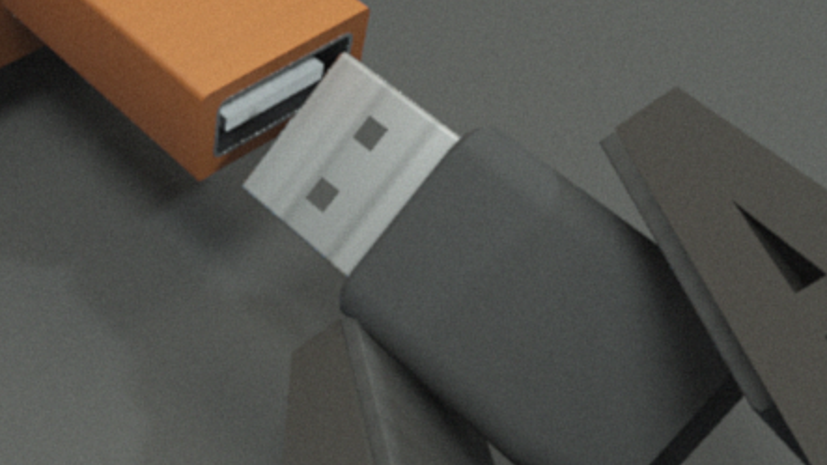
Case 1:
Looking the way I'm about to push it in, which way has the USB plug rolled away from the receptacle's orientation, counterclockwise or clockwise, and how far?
Counterclockwise, 43°.
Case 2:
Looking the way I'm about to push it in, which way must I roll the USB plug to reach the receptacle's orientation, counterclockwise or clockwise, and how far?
Clockwise, 43°.
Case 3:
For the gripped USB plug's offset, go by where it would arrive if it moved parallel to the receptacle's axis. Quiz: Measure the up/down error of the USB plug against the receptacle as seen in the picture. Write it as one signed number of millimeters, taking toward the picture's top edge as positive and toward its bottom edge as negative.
-1 mm
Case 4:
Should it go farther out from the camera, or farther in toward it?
Farther out from the camera, 1 mm.
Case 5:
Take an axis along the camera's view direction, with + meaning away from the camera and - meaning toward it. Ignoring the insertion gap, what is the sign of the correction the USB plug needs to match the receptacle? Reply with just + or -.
+
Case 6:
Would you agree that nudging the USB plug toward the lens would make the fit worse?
Yes
